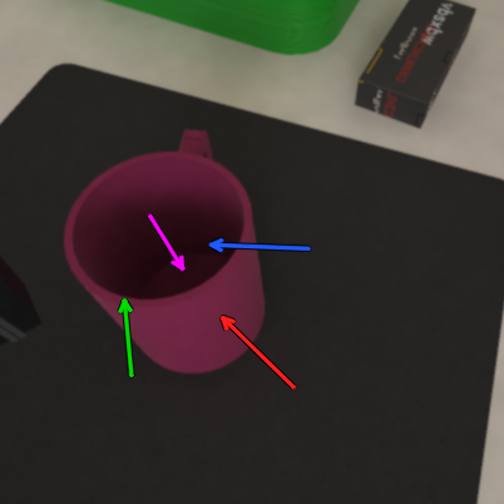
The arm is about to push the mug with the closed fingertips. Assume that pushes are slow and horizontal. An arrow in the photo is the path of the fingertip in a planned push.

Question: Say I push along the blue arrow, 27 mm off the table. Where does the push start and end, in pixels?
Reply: From (308, 248) to (211, 244)

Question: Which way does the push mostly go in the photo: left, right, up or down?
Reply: left

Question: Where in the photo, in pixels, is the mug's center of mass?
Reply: (188, 268)

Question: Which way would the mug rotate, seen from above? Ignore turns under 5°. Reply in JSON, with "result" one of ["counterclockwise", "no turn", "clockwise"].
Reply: {"result": "counterclockwise"}
